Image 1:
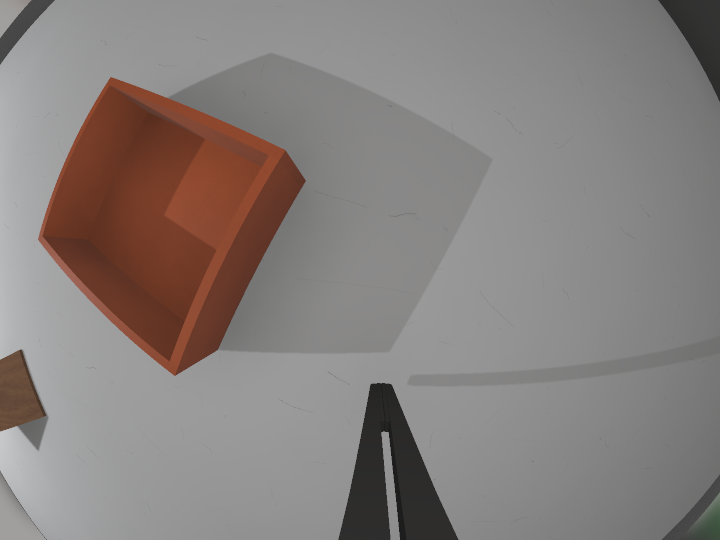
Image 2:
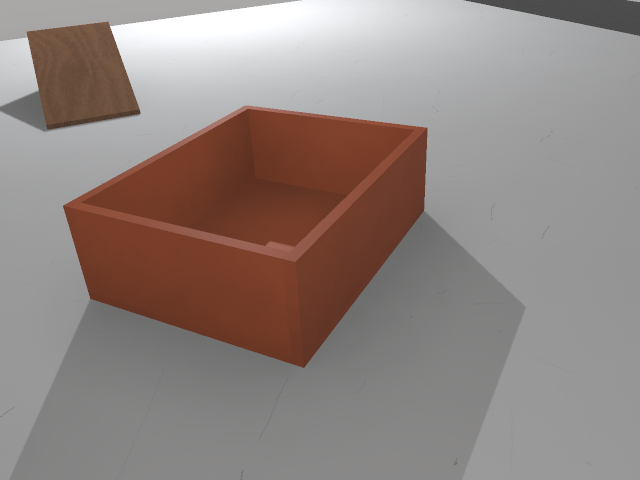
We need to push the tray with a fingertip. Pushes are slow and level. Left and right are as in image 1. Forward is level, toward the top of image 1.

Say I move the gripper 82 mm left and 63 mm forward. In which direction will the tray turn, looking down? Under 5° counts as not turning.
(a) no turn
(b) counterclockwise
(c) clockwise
a
